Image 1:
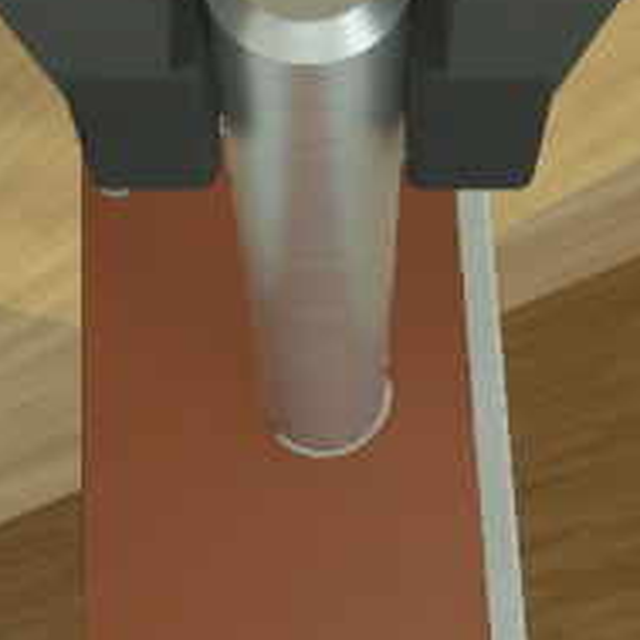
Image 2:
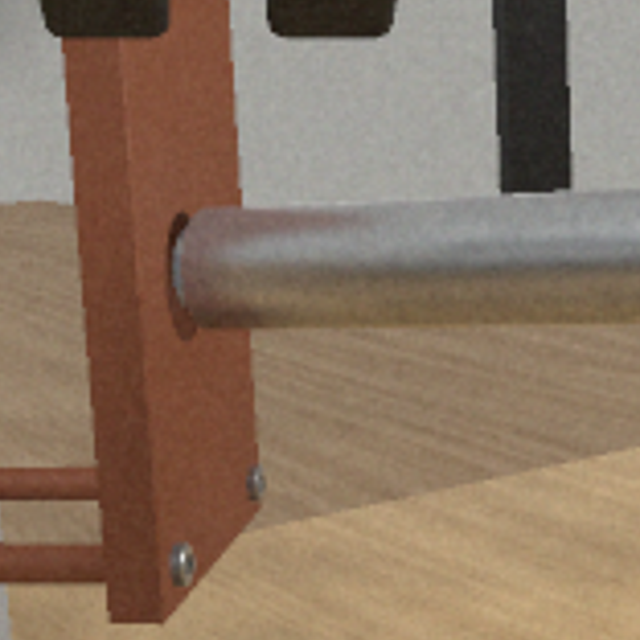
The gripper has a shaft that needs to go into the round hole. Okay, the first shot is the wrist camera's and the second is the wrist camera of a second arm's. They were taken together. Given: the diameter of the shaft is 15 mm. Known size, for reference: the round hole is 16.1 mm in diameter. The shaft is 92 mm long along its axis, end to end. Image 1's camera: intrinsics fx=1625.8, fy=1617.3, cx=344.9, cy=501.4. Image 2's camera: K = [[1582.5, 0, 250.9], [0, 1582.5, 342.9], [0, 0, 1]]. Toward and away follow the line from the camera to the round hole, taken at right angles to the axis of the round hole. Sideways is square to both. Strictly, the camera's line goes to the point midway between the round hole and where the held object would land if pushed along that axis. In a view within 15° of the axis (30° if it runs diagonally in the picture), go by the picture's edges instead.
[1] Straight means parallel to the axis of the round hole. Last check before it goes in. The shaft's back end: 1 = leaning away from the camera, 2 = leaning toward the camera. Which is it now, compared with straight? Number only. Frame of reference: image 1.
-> 2
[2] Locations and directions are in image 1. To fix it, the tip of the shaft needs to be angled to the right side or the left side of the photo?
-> It needs to be angled to the right side.
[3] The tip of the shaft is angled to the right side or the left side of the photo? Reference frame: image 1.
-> It is angled to the left side.
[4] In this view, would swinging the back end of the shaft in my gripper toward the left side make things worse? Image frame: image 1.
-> No
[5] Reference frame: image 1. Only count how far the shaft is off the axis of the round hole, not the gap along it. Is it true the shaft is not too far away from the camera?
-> Yes
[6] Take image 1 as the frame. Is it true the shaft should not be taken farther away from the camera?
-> No
